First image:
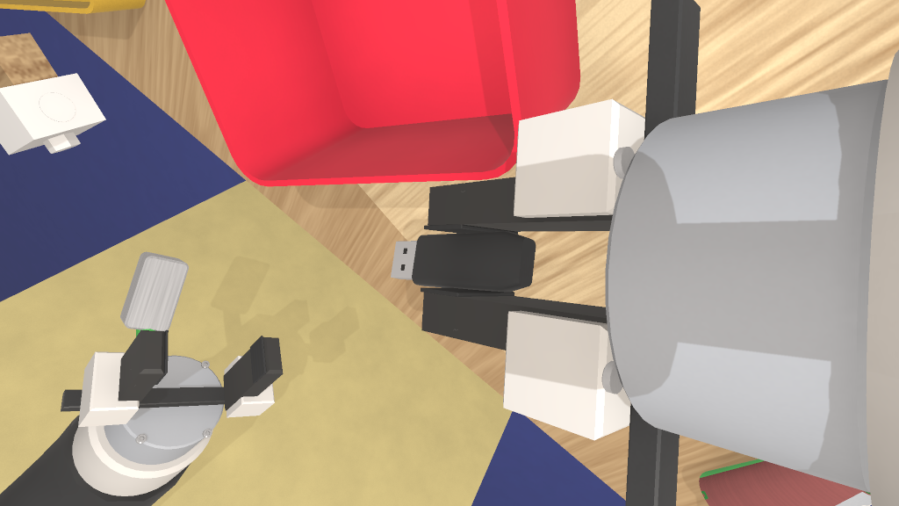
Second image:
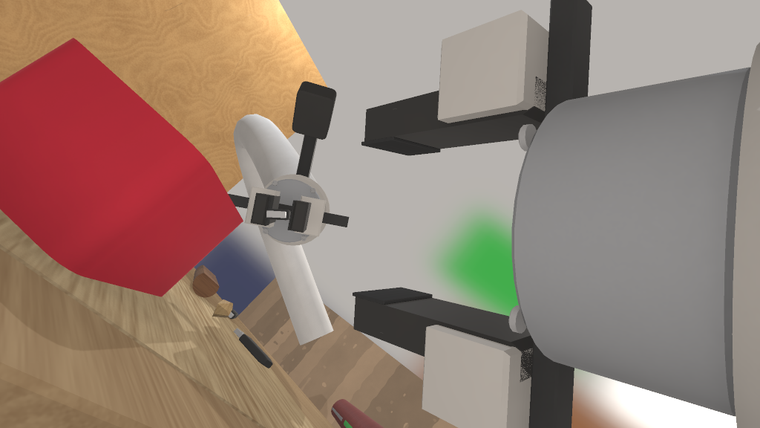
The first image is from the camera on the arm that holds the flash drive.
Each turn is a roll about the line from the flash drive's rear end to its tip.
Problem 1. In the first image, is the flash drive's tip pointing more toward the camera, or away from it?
away

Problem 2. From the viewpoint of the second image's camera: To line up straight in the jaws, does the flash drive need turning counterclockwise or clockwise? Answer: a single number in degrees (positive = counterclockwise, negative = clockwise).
-8
